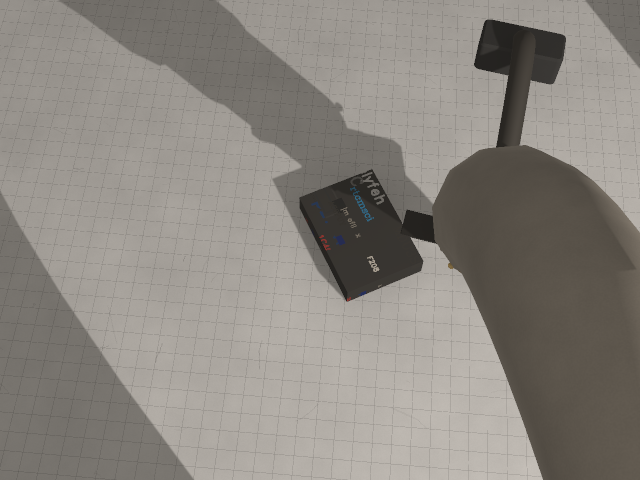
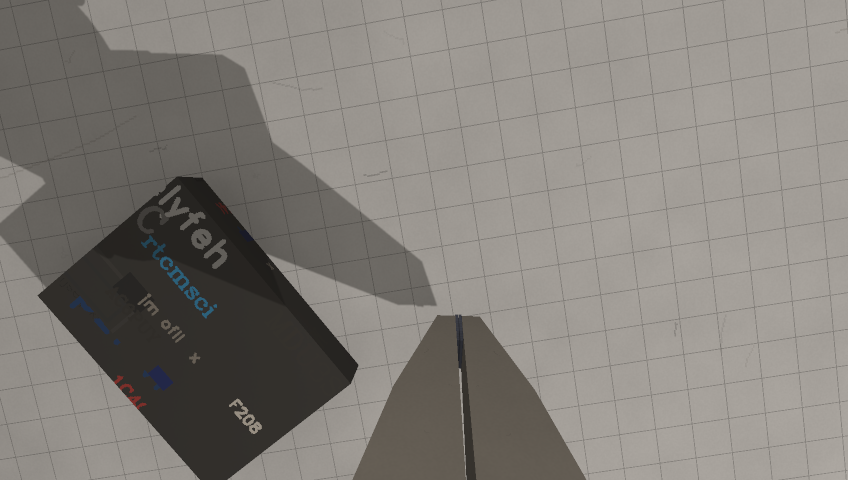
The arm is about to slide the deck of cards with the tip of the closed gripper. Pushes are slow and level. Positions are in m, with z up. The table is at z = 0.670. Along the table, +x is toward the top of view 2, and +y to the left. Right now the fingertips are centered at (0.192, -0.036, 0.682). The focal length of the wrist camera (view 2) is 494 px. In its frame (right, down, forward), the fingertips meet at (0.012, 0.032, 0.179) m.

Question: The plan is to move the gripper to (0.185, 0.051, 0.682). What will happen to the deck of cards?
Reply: It slides, and turns clockwise by about 30° (seen from above).

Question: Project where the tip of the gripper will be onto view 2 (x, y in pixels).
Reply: (220, 346)

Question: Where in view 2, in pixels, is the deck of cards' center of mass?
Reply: (206, 332)
